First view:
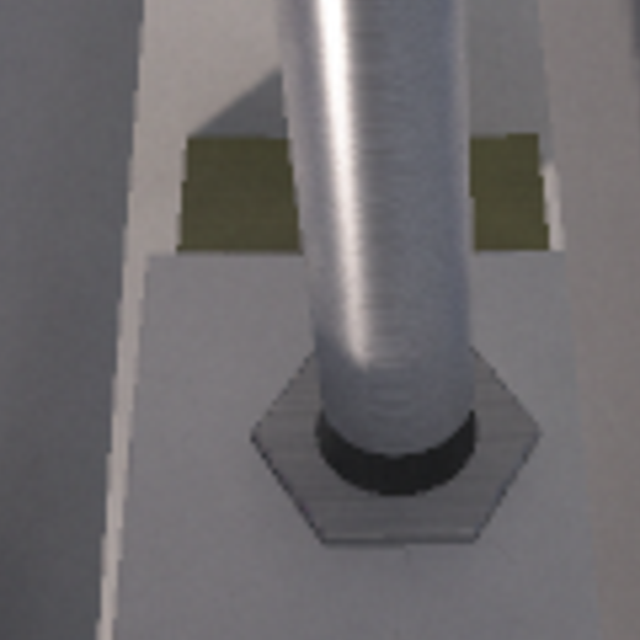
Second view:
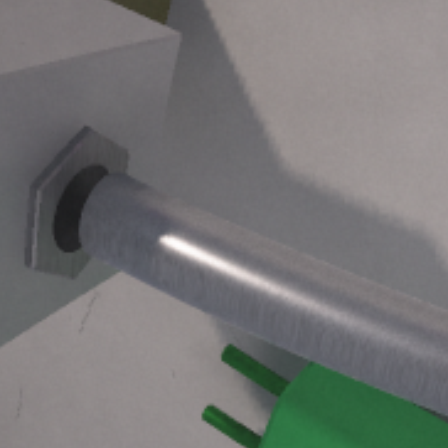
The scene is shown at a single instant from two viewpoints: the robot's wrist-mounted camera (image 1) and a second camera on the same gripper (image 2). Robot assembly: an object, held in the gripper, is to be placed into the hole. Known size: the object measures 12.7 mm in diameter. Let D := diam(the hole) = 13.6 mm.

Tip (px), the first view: [397, 392]
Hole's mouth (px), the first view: [396, 429]
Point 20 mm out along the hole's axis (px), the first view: [399, 292]
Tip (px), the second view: [106, 214]
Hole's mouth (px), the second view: [83, 208]
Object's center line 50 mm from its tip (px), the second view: [416, 351]
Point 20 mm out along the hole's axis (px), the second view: [191, 268]
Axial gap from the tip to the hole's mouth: 3.2 mm
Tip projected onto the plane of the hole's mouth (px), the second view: [90, 205]
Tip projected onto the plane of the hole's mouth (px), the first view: [396, 412]
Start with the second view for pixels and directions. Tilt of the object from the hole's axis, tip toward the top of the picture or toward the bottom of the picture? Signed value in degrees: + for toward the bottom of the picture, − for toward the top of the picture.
2
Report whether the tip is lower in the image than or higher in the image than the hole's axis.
Higher
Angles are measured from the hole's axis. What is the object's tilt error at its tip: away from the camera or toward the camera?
The tip is off by 2° away from the camera.
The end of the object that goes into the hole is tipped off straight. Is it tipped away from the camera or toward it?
away
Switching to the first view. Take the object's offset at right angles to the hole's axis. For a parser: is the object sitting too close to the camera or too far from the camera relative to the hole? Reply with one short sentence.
It is too far from the camera.
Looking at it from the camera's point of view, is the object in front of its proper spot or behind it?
behind
